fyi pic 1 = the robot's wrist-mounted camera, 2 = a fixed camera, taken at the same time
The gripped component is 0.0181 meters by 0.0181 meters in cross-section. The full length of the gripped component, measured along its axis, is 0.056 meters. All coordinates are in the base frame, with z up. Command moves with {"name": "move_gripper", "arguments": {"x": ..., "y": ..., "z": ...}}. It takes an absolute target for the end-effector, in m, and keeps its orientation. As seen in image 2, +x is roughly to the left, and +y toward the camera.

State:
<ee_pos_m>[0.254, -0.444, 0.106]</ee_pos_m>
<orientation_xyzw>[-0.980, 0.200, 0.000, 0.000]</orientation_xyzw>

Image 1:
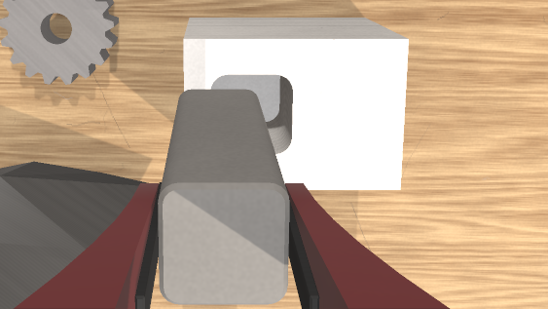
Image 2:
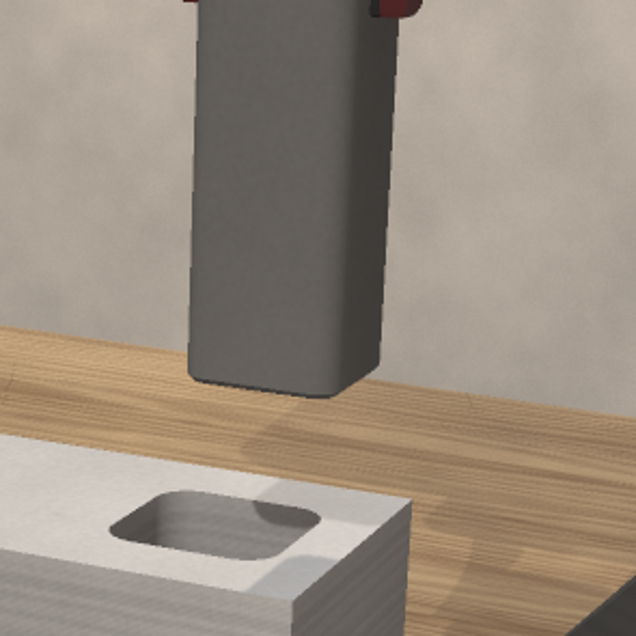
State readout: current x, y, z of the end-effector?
[0.254, -0.444, 0.106]
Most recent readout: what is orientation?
[-0.980, 0.200, 0.000, 0.000]
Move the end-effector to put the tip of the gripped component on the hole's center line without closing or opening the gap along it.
{"name": "move_gripper", "arguments": {"x": 0.261, "y": -0.450, "z": 0.106}}
